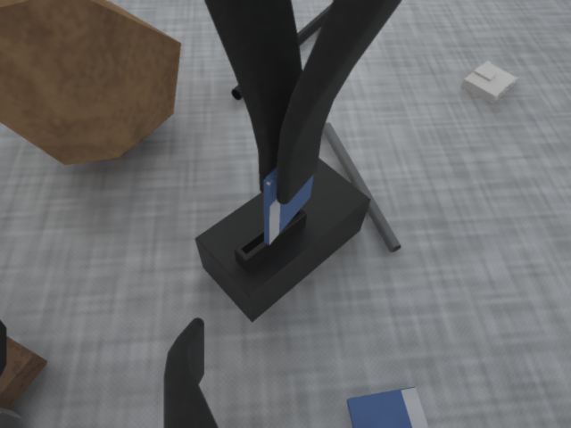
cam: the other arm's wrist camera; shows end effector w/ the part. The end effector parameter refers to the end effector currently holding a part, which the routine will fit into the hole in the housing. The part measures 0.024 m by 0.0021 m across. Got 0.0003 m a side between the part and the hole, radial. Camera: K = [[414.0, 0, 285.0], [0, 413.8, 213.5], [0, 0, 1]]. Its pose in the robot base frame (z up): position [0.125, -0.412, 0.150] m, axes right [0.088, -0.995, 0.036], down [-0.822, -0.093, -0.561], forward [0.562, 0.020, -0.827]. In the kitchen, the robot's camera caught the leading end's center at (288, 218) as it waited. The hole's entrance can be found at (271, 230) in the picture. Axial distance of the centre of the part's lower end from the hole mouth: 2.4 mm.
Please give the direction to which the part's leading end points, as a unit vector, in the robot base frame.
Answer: [0.00, 0.00, -1.00]

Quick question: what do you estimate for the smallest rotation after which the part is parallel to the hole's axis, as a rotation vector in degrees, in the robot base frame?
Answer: [0, 0, 0]

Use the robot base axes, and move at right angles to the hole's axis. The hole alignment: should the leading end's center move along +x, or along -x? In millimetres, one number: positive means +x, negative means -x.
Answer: -3.6

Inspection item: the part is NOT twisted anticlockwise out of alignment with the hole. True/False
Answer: False

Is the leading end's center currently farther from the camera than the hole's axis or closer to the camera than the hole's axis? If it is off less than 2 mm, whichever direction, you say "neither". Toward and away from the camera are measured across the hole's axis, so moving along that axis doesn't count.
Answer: farther

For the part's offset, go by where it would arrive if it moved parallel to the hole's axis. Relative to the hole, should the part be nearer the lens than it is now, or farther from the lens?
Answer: Nearer

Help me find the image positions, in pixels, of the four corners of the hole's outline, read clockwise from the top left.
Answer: (240, 249), (295, 208), (300, 212), (246, 254)

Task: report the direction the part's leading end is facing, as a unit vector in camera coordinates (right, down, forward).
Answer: [-0.04, 0.56, 0.83]

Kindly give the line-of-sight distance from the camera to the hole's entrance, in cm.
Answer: 13.9 cm

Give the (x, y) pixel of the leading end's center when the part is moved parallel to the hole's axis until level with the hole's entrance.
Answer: (287, 222)

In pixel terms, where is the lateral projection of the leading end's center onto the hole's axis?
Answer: (271, 226)

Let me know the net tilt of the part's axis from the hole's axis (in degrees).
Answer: 0
